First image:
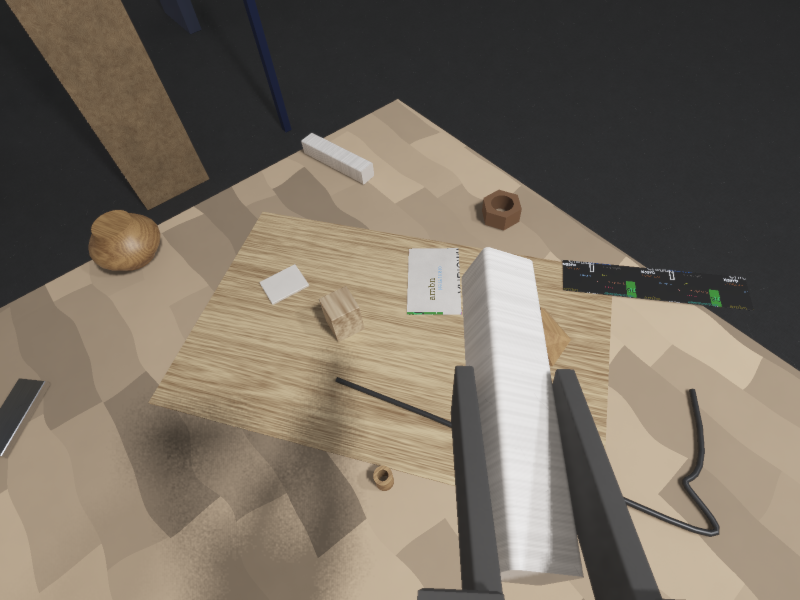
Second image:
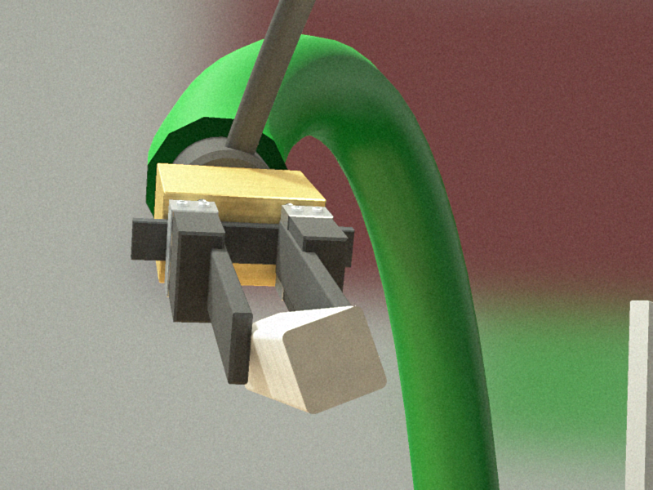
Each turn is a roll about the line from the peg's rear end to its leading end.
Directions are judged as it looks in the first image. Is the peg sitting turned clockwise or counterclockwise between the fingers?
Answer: Clockwise
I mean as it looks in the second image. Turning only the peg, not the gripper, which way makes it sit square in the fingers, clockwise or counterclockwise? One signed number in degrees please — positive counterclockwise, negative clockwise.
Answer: -20.8
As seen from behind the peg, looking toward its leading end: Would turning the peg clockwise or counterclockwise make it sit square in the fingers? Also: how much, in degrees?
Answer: 20.8° counterclockwise
